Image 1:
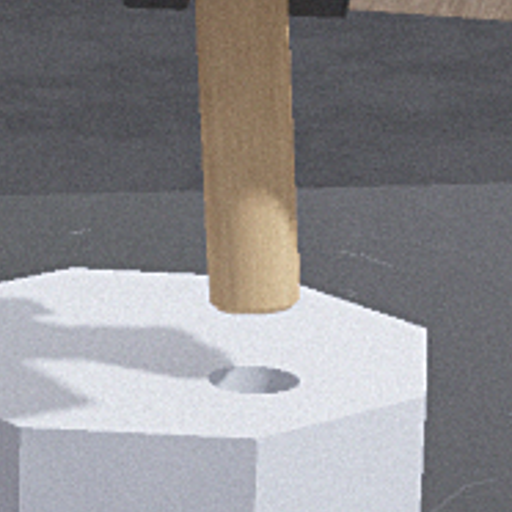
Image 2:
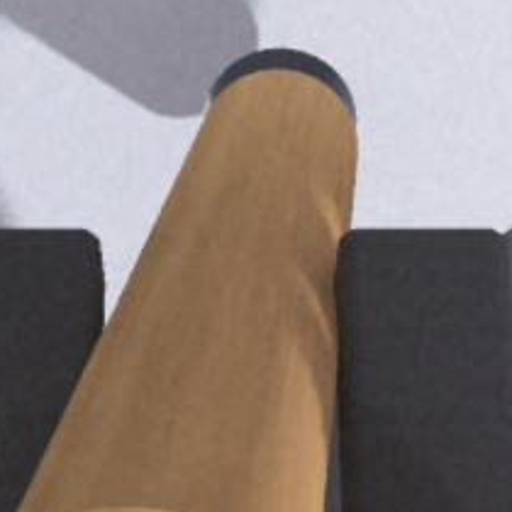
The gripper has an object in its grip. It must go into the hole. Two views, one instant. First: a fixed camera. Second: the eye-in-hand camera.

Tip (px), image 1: [254, 307]
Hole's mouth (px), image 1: [253, 379]
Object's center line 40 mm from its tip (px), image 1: [243, 46]
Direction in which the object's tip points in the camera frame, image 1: [0.02, 0.96, 0.27]
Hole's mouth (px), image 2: [279, 121]
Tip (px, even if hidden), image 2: [279, 144]
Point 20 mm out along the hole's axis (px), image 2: [280, 197]
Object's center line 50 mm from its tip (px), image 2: [223, 346]
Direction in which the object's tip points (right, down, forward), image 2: [0.10, -0.26, 0.96]
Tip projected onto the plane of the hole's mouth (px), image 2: [279, 106]
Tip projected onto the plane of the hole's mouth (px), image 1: [252, 376]
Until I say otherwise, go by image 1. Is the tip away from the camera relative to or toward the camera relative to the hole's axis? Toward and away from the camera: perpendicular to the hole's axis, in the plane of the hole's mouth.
Away
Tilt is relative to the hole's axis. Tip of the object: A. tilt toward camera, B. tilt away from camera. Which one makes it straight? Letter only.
B
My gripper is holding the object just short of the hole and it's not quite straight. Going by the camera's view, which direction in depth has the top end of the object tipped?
Away from the camera
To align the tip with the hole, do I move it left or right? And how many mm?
Right, 0.3 mm
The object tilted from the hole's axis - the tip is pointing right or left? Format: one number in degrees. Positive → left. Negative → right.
-5
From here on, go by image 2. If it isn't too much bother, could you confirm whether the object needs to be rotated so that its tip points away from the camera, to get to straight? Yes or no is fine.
No
